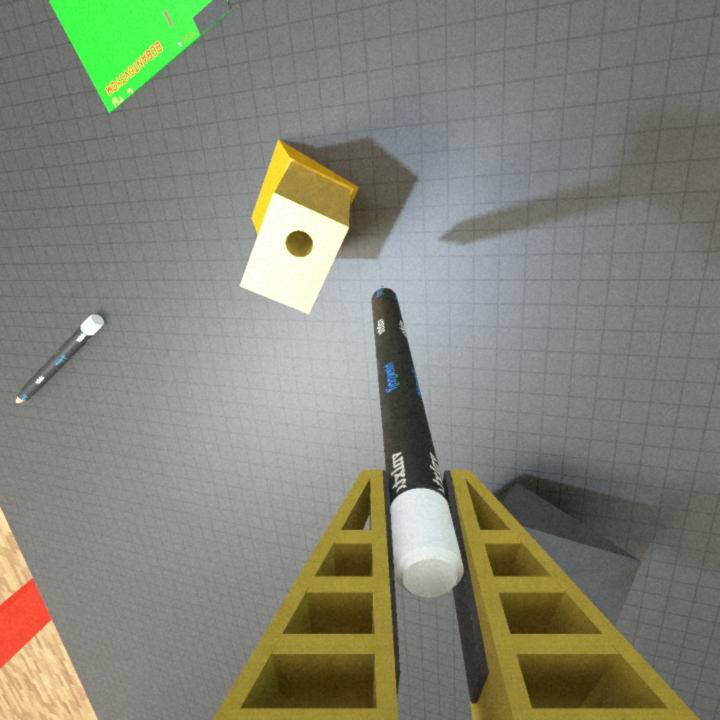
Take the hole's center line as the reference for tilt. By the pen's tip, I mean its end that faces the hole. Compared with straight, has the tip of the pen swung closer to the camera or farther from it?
farther
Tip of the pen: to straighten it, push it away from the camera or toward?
Toward
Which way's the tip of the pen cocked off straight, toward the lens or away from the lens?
Away
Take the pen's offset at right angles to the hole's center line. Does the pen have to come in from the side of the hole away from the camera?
Yes
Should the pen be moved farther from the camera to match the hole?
No
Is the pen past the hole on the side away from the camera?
Yes
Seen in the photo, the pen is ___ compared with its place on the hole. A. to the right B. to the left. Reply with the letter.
A
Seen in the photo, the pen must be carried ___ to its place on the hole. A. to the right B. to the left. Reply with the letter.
B
